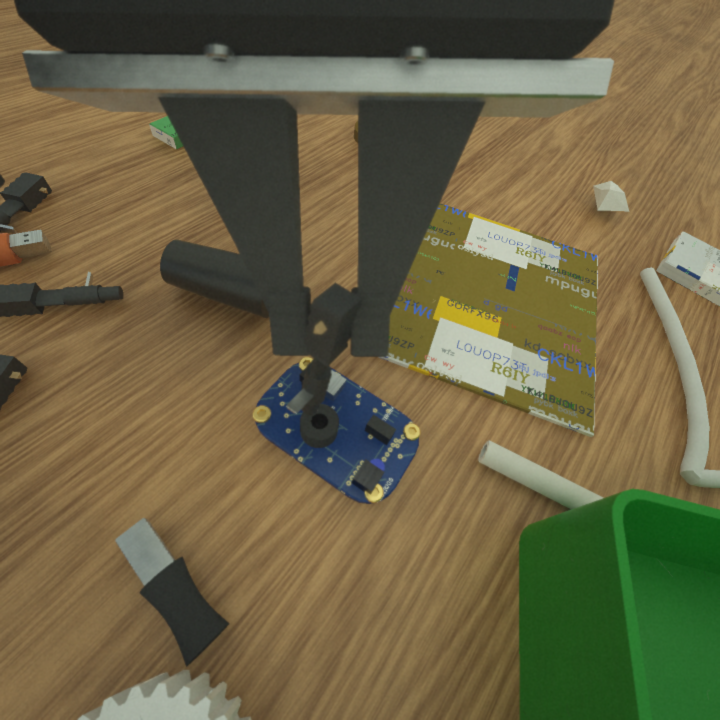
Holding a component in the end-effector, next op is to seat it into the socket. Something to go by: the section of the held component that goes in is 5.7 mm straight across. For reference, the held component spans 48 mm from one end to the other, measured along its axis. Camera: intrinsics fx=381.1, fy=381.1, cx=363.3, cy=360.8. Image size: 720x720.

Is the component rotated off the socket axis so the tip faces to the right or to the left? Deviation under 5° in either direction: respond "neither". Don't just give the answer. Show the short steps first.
Tip at (309, 407)
30 mm back along its center line: (325, 348)
If it were straight, that would be at (309, 359)
The difference has a component of 15.3 px to the right
At about 3.76 px/mm, that's 15.3 / 3.76 = 4.1 mm
Its rear end leans asin(4.1 / 30) = 8° that way, so its tip points to the left
=> Left
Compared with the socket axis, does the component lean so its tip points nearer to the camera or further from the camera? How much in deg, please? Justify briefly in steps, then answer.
If it were straight, the component would be seen about 25° from end-on
It's seen about 33° from end-on
Its rear end leans 33 - 25 = 8° further from the camera, so its tip points nearer to the camera
=> 8° nearer
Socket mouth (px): (319, 421)
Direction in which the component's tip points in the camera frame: [-0.25, 0.63, 0.74]
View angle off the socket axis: 23°
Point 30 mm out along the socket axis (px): (322, 379)
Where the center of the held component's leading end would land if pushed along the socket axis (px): (309, 419)
